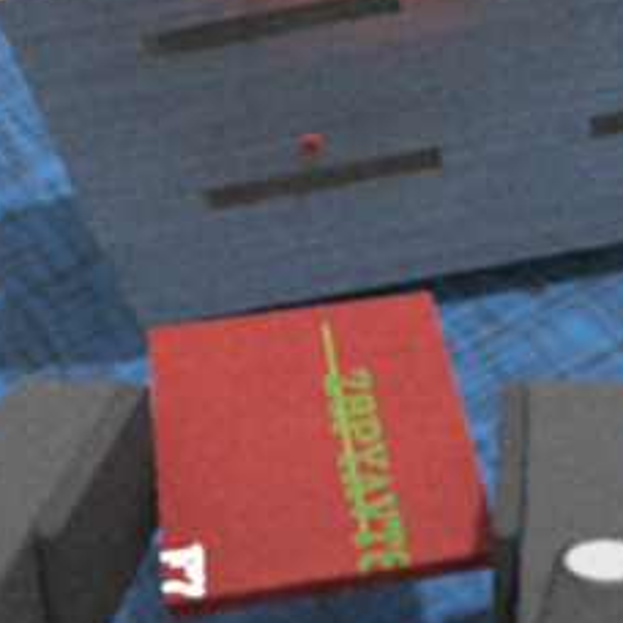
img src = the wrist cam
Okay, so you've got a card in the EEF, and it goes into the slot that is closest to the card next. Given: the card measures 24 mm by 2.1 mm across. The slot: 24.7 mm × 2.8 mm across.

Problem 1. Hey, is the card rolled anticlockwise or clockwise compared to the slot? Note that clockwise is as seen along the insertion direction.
Clockwise

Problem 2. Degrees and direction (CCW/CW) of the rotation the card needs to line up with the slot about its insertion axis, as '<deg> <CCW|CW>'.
11 CCW

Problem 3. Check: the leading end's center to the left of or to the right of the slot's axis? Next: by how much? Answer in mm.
2 mm left

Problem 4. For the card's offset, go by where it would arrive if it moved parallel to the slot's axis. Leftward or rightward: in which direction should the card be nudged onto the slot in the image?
Rightward

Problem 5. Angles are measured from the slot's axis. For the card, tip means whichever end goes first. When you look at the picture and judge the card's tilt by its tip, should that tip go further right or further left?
The tip should go further right.

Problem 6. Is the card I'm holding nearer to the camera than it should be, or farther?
It's nearer than it should be.

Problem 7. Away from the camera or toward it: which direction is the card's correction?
Away from the camera.
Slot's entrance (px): [322, 180]
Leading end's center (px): [291, 318]
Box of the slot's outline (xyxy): [199, 146, 444, 213]
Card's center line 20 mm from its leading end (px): [318, 473]
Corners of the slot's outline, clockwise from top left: [199, 191], [438, 146], [444, 169], [208, 213]
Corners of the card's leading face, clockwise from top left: [147, 327], [429, 290], [430, 309], [151, 346]
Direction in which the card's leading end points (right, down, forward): [-0.22, -0.64, 0.74]
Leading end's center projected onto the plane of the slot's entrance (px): [310, 139]
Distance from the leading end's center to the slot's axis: 5 mm
